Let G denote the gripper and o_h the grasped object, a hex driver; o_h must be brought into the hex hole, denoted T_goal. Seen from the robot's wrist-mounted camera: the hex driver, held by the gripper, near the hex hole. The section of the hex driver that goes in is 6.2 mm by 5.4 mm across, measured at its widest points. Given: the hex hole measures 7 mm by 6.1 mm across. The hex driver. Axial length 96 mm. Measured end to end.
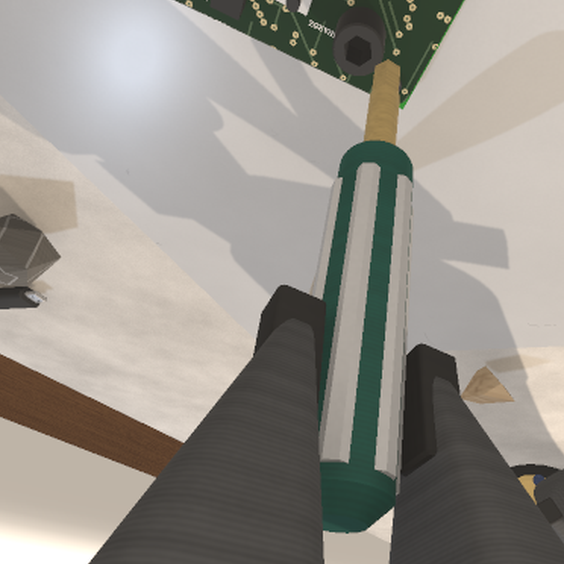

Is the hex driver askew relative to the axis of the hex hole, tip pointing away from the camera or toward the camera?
Toward

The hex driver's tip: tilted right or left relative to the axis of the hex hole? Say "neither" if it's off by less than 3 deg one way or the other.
neither

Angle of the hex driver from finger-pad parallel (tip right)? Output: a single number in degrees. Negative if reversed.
0

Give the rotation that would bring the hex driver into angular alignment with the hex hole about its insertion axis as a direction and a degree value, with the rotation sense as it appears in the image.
anticlockwise 6 deg

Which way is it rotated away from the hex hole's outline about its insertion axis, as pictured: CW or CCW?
CW

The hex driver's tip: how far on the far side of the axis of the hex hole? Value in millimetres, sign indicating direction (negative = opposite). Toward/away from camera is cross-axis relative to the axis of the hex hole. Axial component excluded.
-1.8

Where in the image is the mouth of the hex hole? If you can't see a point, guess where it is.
[357, 51]

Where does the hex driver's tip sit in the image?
[387, 72]

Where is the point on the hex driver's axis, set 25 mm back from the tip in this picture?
[379, 144]

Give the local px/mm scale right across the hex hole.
4.4

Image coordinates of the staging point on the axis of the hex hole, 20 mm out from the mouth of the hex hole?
[350, 99]

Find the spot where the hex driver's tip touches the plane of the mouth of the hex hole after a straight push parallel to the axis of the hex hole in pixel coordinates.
[389, 48]

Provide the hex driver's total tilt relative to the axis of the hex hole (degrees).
2 deg
